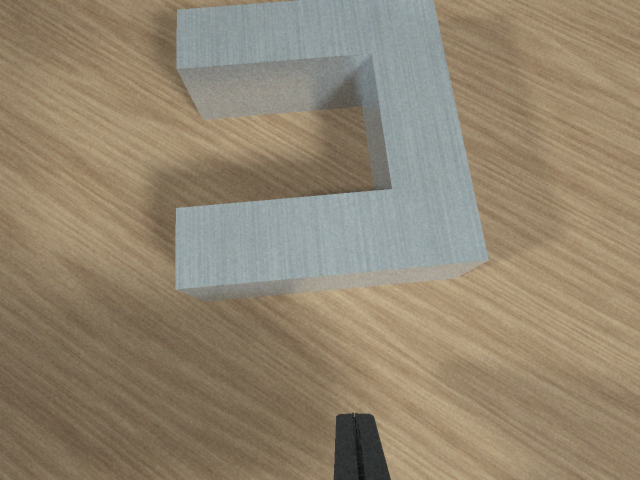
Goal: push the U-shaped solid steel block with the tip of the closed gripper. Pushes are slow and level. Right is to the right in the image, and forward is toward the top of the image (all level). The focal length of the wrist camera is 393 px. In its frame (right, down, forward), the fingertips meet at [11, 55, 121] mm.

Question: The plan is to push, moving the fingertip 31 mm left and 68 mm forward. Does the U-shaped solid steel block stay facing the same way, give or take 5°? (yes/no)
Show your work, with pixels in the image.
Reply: The push goes from [354, 418] to [262, 209].
In the image, it goes mostly up.
The center of mass is at [337, 144]. Projected to the push's height, it's at [339, 129].
The push's line passes left of the center of mass.
Pushing up, left of the center of mass, turns it clockwise.
Answer: no
